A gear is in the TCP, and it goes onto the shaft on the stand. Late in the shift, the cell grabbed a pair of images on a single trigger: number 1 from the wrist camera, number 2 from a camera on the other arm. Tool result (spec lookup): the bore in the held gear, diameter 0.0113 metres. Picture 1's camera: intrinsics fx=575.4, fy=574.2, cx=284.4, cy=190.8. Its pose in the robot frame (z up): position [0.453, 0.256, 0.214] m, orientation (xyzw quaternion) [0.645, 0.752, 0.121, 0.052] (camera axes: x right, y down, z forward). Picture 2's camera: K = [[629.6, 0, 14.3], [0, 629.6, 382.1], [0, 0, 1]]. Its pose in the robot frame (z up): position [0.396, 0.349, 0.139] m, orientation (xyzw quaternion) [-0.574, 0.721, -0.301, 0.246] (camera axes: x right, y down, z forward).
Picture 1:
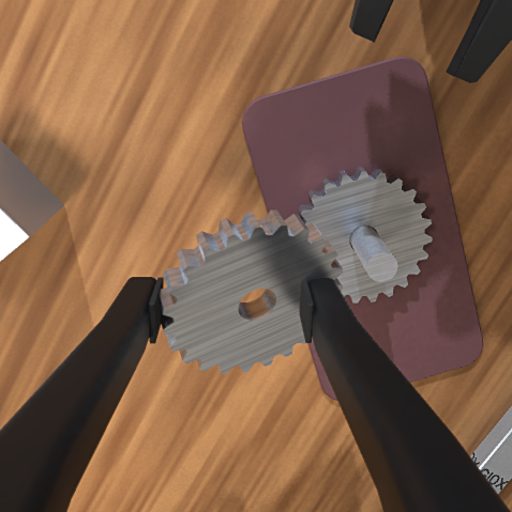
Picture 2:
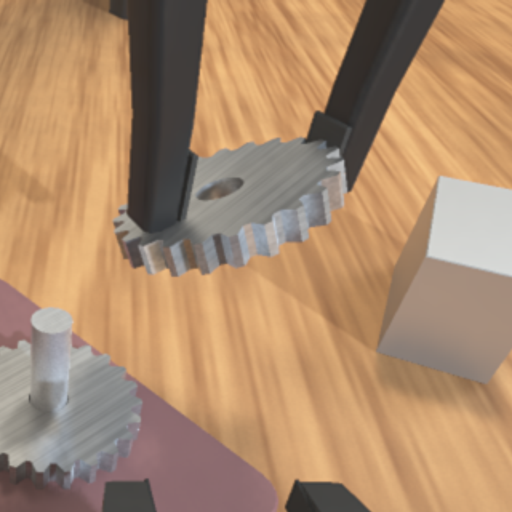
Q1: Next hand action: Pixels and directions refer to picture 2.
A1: Tilt the gear's rear end 24 degrees to the right and 5 degrees toward the viewer, pivoting on its leading end. Shift the gear 38.6 mm to the left and 22.3 mm toward the viewer. Then push it straight on.

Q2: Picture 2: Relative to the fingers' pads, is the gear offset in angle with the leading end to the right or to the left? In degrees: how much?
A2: Right, 17 degrees
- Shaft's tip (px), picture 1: (382, 267)
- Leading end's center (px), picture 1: (249, 287)
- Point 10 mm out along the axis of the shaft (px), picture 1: (389, 279)
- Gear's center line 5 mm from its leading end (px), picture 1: (254, 298)
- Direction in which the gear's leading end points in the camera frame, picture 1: [-0.36, -0.50, 0.79]
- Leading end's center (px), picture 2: (225, 217)
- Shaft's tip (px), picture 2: (51, 320)
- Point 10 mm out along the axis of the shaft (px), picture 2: (53, 287)
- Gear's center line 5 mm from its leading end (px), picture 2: (221, 198)
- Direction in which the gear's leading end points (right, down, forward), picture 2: [0.38, 0.76, 0.52]
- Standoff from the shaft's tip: 21.1 mm
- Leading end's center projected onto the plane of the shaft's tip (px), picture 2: (208, 288)
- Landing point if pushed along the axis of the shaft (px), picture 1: (248, 260)

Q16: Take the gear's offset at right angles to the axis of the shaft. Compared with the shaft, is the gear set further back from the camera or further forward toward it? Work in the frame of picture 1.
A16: Further forward

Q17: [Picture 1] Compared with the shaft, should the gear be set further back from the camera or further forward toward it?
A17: Further back

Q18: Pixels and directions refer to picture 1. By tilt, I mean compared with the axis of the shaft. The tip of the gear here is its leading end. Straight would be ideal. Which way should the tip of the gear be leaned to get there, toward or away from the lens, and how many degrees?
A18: Away from the lens, 22°

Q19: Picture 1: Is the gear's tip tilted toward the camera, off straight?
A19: Yes.
